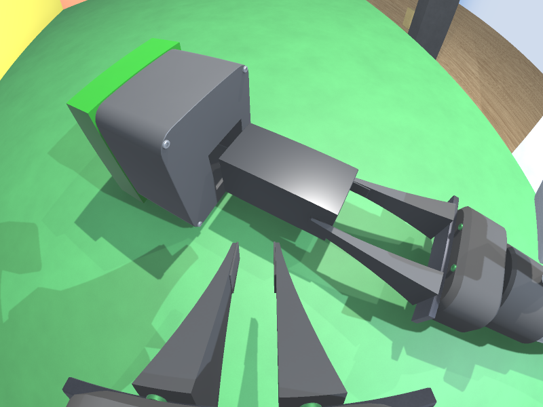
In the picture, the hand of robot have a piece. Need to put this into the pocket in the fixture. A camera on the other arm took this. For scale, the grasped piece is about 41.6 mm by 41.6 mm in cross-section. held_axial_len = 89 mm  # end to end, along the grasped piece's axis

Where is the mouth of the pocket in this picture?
[228, 154]
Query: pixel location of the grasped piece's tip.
[236, 157]
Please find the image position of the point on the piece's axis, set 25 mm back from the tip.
[264, 169]
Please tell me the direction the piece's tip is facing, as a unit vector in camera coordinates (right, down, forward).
[-0.88, -0.43, 0.22]
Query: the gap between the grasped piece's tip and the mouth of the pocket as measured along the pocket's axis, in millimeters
7
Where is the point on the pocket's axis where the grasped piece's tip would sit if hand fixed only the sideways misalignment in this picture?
[235, 158]
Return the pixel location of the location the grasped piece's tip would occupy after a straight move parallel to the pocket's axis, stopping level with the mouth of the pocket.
[228, 154]
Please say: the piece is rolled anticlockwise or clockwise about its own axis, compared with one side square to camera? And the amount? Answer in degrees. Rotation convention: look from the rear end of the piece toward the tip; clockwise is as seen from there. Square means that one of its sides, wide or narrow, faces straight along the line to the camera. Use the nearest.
33 deg clockwise
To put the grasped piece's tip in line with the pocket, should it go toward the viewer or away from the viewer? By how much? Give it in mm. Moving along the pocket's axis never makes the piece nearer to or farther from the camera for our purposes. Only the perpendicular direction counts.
1 mm toward
